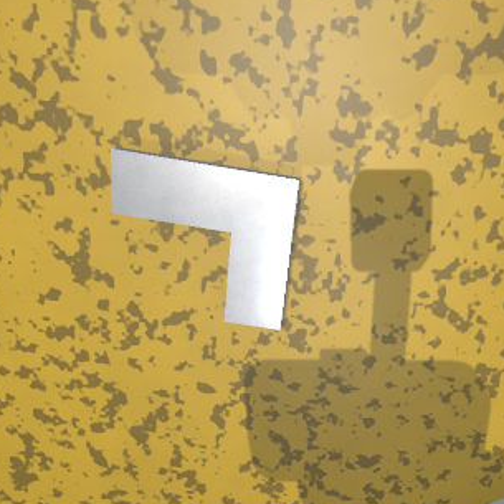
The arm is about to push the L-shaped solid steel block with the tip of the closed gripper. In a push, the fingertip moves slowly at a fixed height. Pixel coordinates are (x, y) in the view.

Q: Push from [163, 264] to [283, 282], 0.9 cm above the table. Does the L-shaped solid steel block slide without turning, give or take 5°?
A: No.
